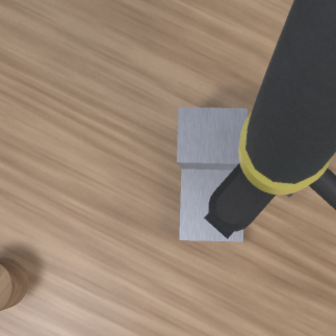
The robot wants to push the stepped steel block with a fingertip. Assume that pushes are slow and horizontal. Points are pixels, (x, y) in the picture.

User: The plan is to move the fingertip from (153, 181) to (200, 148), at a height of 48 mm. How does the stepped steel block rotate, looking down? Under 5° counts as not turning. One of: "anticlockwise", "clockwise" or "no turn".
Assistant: clockwise

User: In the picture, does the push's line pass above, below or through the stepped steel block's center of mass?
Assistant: Above it

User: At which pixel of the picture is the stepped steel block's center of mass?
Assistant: (213, 155)
